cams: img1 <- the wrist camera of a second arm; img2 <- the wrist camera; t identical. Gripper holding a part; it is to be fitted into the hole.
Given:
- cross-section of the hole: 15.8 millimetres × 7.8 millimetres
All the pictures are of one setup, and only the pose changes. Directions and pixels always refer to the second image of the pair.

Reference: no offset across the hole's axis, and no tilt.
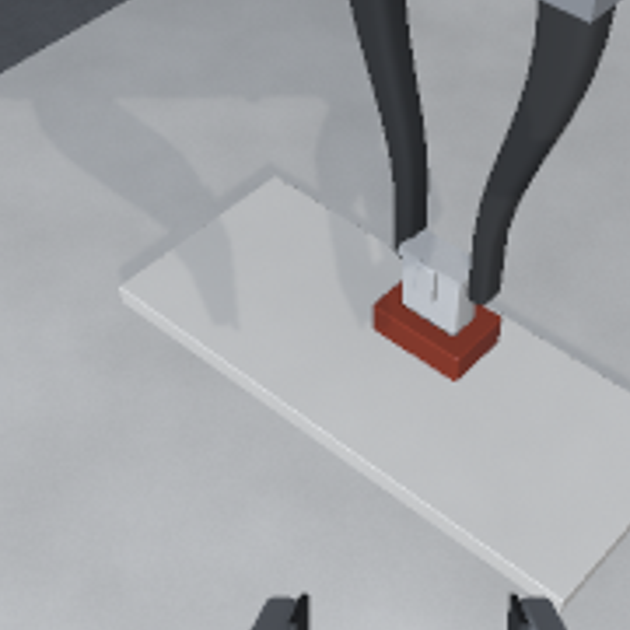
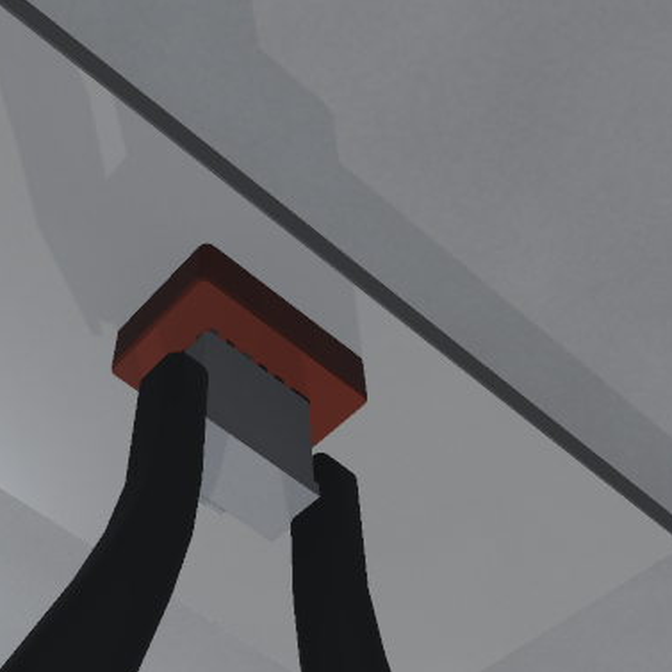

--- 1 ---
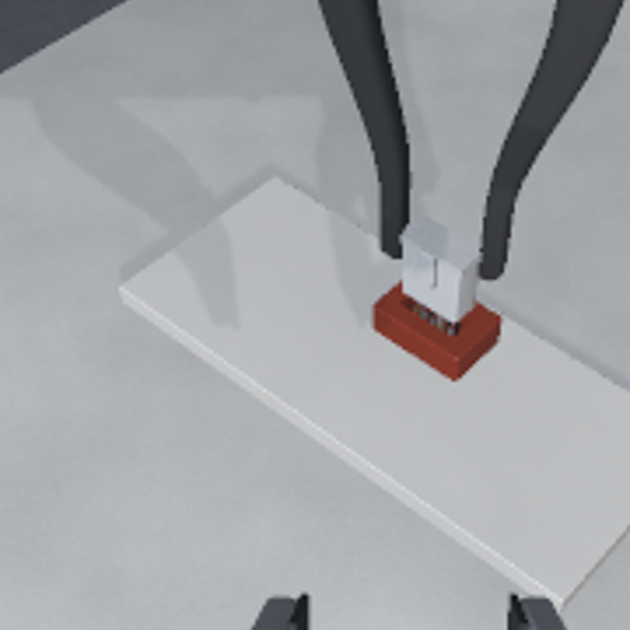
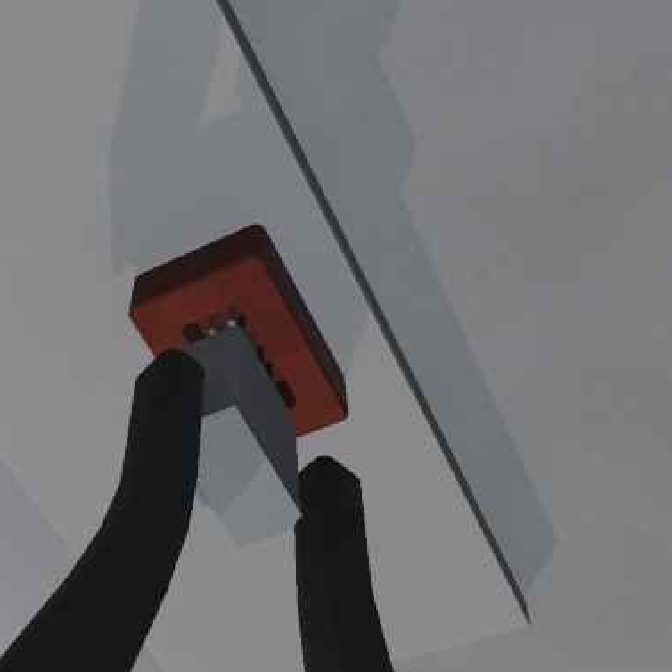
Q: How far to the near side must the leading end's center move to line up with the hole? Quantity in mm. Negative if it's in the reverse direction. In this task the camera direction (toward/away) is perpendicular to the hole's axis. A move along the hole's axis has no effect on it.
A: 0

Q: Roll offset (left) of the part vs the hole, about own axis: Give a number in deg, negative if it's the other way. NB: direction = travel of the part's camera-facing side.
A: 0

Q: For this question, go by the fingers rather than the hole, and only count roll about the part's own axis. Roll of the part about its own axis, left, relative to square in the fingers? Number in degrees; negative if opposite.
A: -23

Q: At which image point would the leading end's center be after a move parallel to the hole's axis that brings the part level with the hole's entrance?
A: (239, 367)

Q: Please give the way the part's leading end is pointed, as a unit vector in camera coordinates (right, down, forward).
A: [0.10, -0.60, 0.80]

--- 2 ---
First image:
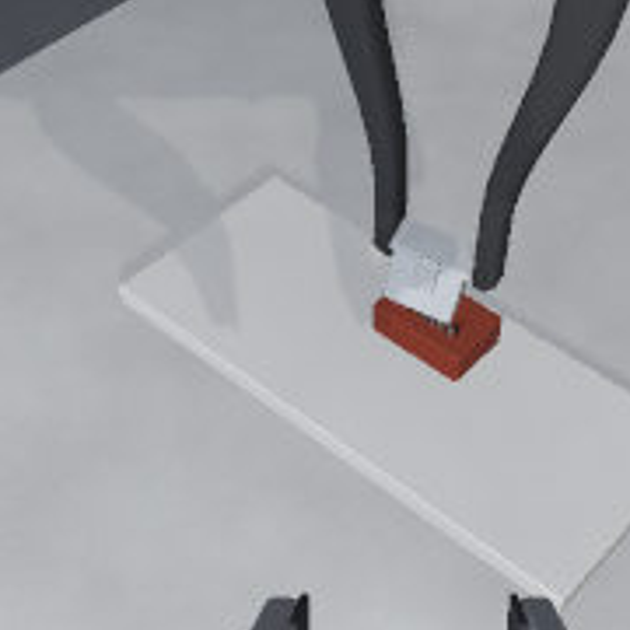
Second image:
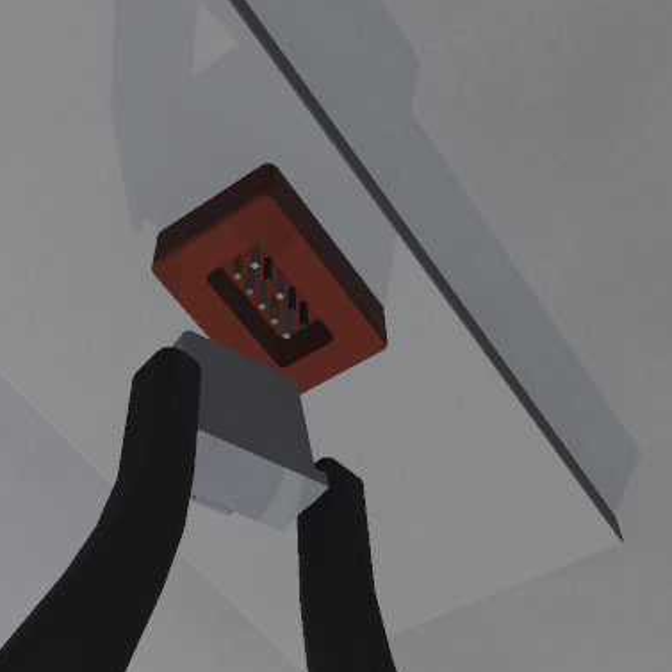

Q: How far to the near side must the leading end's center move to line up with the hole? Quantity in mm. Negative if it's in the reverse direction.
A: 4

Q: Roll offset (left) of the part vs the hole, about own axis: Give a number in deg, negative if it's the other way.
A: 19

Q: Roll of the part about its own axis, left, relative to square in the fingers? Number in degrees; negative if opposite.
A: 6

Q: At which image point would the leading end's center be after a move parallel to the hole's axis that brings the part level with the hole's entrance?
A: (228, 335)

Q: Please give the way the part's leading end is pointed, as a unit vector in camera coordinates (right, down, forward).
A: [-0.02, -0.68, 0.73]

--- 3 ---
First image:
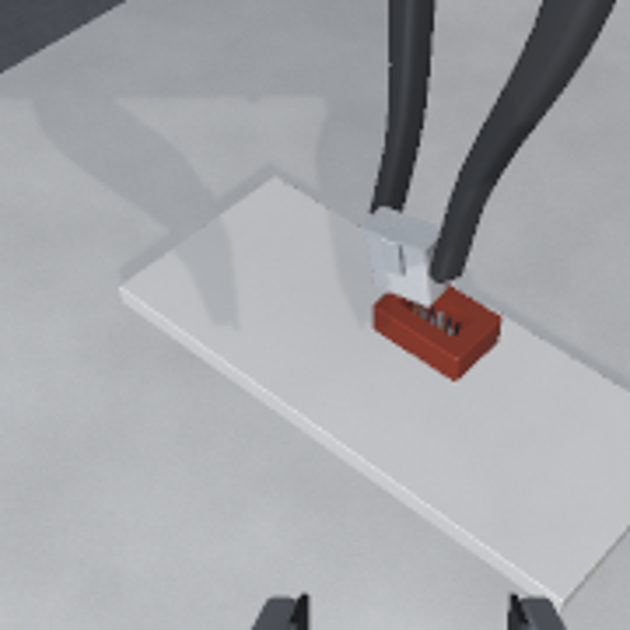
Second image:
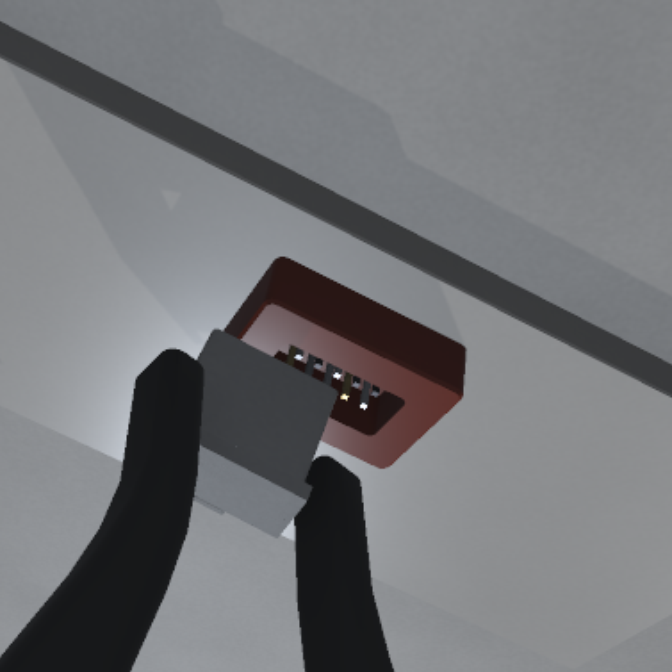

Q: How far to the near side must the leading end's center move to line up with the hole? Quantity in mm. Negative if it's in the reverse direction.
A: -3

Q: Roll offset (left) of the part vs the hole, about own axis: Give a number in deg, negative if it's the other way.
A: 5

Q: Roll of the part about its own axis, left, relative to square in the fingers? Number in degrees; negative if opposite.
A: 19

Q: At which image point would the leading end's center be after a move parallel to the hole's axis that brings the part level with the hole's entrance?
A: (268, 362)

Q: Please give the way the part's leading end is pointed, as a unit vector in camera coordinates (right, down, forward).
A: [0.37, -0.69, 0.62]
